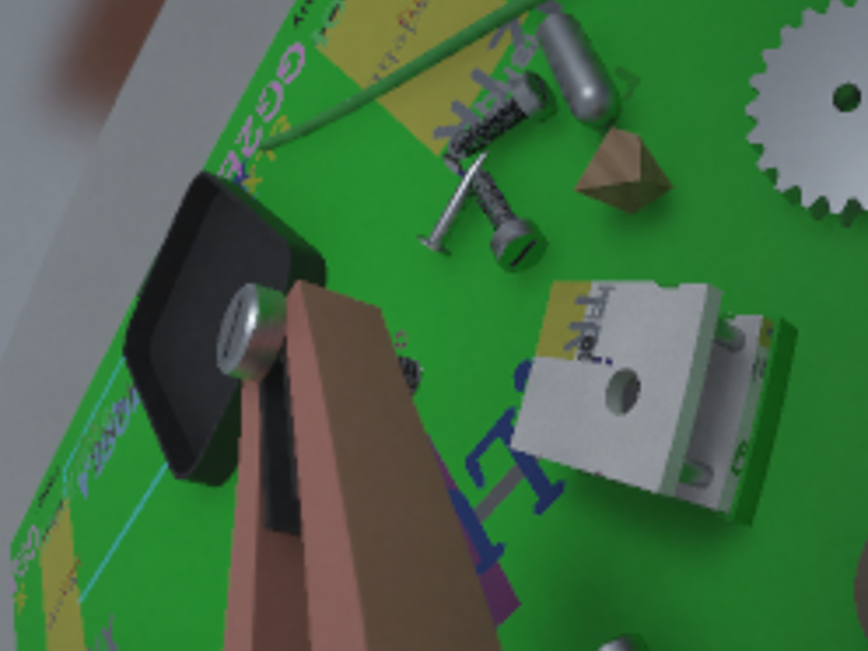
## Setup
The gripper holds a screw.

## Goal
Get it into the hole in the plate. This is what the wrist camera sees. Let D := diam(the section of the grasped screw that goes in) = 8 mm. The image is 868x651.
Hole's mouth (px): (622, 391)
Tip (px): (410, 381)
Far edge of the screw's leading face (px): (400, 377)
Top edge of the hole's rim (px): (629, 368)
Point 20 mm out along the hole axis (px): (550, 364)
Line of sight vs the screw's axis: 60 degrees
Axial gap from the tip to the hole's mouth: 42.3 mm
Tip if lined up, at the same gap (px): (453, 328)
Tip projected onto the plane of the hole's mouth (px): (577, 434)
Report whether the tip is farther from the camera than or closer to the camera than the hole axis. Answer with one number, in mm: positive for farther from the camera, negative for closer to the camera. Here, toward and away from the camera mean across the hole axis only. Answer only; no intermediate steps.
8.4
